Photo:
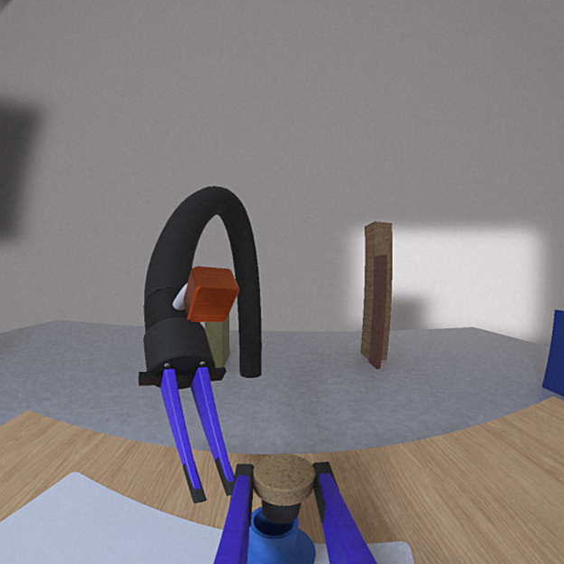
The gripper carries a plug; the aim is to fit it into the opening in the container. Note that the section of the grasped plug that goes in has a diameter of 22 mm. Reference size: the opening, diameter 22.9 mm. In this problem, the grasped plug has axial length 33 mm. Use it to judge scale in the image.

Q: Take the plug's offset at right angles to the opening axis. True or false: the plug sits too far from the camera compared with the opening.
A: True
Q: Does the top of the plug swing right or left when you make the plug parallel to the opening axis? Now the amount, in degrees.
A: Left, 1°
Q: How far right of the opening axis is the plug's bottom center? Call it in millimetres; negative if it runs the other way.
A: 3
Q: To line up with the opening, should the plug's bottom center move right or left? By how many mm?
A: Left, 3 mm
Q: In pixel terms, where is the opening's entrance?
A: (273, 520)
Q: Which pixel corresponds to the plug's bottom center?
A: (280, 510)
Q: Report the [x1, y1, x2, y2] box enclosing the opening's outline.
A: [253, 507, 294, 535]
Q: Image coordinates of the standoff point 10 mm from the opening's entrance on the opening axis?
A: (274, 510)
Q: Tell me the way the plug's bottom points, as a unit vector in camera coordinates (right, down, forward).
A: [-0.04, 1.00, 0.06]
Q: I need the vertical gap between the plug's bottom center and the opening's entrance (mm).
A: 7 mm
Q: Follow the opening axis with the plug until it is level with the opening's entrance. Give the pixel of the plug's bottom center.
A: (280, 518)
